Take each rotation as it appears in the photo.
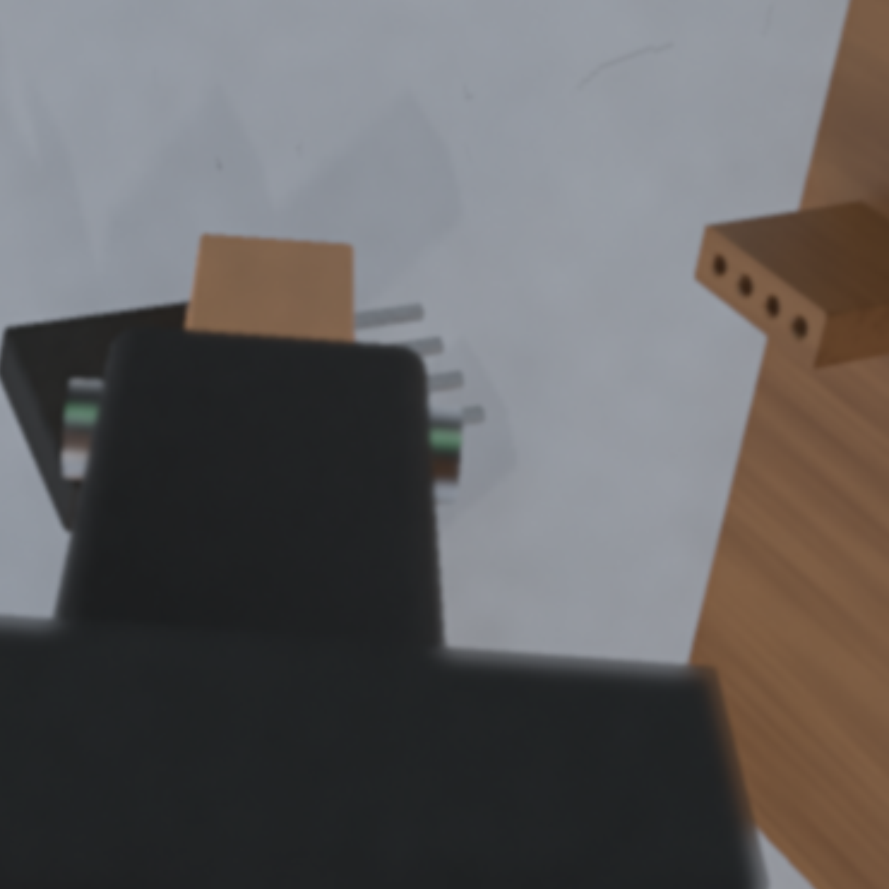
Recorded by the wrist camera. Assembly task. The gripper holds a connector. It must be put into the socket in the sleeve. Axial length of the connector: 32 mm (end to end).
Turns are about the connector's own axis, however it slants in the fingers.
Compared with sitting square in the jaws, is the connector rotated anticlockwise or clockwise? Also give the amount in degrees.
20° clockwise
